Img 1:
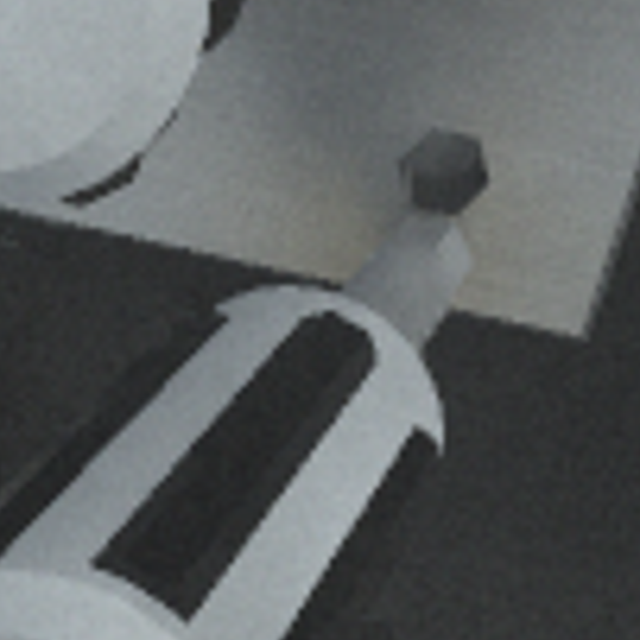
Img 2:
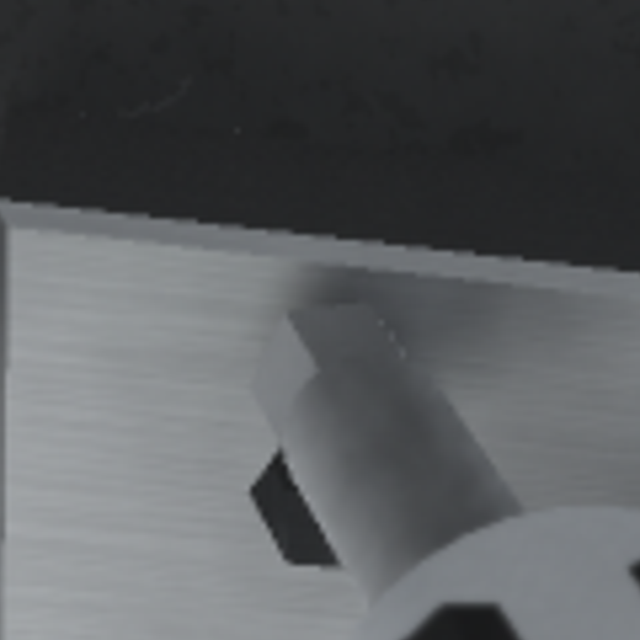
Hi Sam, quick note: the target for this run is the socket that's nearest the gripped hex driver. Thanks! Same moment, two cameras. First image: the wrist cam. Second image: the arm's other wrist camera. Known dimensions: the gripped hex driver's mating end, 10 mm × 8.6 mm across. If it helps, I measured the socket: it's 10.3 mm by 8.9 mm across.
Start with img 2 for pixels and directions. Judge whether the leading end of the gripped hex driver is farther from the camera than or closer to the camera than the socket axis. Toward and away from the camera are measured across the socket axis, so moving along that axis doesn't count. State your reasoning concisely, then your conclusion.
Img 2: tip at (329, 373), socket at (333, 499)
Img 1: tip at (429, 255), socket at (443, 172)
Let g be the gap along the axis, d the offset away from img 2's camera, and s the offset to the right in img 2
s ≈ 0.1 mm
In img 2 it looks -7.3 mm out along the axis: 0.37 g + 0.93 d = -7.3
In img 1 it looks 8.9 mm out along the axis: 0.3 g - 0.95 d - 0.11 s = 8.9
Solving: g = 2.1 mm, d = -8.7 mm
So: Closer
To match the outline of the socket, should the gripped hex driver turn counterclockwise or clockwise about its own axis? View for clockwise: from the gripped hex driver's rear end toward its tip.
Clockwise
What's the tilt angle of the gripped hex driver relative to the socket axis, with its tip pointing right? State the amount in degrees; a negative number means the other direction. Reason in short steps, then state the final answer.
Tip at (329, 373)
30 mm back along its center line: (457, 579)
If it were straight, that would be at (337, 576)
The difference has a component of 119.9 px right
At about 19.15 px/mm, that's 119.9 / 19.15 = 6.3 mm
Its rear end leans asin(6.3 / 30) = 12° that way, so its tip points left
So: -12
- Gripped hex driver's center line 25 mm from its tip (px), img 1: (372, 330)
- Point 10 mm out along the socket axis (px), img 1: (442, 201)
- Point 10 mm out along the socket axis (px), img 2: (335, 564)
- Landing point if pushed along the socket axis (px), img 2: (329, 361)
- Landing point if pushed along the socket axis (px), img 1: (429, 249)
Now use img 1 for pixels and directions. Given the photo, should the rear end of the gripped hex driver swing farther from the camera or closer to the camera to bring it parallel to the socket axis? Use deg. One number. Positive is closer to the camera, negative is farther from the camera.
-2
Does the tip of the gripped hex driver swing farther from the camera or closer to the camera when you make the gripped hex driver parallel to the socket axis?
Closer
